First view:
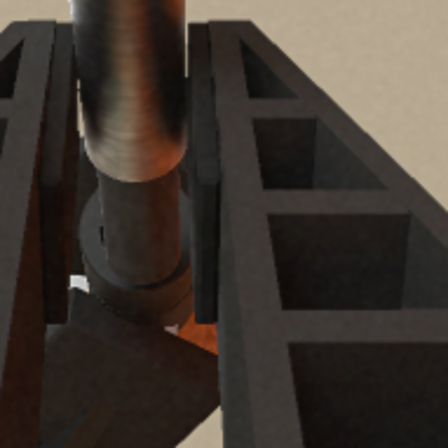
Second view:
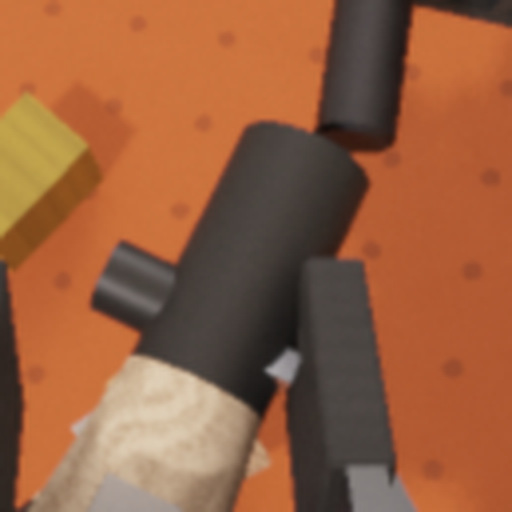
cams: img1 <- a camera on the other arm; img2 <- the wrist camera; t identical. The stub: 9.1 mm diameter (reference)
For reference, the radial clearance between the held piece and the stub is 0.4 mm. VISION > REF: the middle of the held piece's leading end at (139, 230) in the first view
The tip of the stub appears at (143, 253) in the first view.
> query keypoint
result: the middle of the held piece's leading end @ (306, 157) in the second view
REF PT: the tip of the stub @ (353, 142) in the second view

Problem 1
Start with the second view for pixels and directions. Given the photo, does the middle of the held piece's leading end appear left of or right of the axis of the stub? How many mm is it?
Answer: 4.8 mm left
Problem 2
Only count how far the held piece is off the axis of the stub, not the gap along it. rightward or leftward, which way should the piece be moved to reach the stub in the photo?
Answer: rightward
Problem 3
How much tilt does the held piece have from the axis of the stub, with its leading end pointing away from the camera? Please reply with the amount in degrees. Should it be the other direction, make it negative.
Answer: +4.0
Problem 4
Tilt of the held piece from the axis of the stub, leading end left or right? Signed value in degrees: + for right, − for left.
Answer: +15.8
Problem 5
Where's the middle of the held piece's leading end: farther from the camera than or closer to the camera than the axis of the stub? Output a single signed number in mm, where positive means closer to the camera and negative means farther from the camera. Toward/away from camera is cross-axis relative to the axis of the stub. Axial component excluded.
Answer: +1.6
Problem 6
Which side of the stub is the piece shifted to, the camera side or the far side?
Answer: The camera side, 1.6 mm.
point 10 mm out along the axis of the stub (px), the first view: (146, 297)
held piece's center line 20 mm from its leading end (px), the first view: (142, 272)
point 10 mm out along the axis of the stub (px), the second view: (341, 230)
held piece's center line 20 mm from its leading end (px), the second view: (228, 320)
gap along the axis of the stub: 2.9 mm
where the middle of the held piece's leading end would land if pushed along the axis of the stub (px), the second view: (310, 132)
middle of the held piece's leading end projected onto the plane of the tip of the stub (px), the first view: (138, 216)
